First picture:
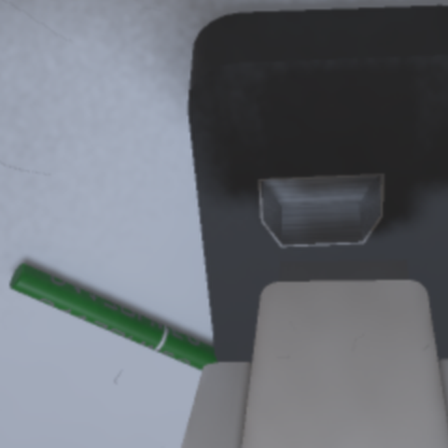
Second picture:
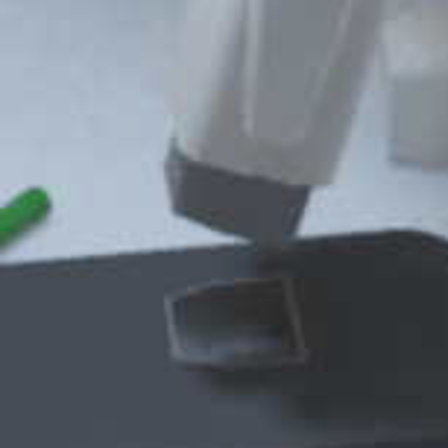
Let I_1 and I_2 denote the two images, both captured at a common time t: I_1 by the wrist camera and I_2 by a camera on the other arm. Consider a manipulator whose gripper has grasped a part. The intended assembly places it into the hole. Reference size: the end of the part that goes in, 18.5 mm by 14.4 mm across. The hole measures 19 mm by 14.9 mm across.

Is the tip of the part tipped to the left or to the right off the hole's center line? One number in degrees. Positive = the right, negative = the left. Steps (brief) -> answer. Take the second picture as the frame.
Tip at x=224, y=203
10 mm back along its center line: x=248, y=128
If it were straight, that would be at x=220, y=128
The difference has a component of 27.6 px to the right
At about 8.54 px/mm, that's 27.6 / 8.54 = 3.2 mm
Its back end leans asin(3.2 / 10) = 19° that way, so its tip points to the left
Answer: -19

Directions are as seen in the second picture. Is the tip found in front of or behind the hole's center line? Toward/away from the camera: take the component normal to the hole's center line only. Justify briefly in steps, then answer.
The second picture: tip at x=224, y=203, hole at x=233, y=322
The first picture: tip at x=344, y=303, hole at x=321, y=211
Let g be the gap along the axis, d the offset away from the second picture's camera, and s the offset to the right in the second picture
s ≈ -0.4 mm
In the second picture it looks 14.1 mm out along the axis: 0.85 g + 0.53 d = 14.1
In the first picture it looks 2.5 mm across the axis (right is positive): -0.99 d + 0.1 s = 2.5
Solving: g = 18.2 mm, d = -2.6 mm
Answer: In front

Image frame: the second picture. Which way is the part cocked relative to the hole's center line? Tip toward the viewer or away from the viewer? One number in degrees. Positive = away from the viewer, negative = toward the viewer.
-4
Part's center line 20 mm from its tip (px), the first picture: x=345, y=387
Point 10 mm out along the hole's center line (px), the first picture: x=324, y=259
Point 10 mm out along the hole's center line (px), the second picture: x=230, y=252
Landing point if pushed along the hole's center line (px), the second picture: x=231, y=334
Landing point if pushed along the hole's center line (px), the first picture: x=337, y=213

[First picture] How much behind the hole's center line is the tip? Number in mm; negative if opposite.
0.6

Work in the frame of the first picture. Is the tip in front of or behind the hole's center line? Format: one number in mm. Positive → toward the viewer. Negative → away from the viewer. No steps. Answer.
-0.6
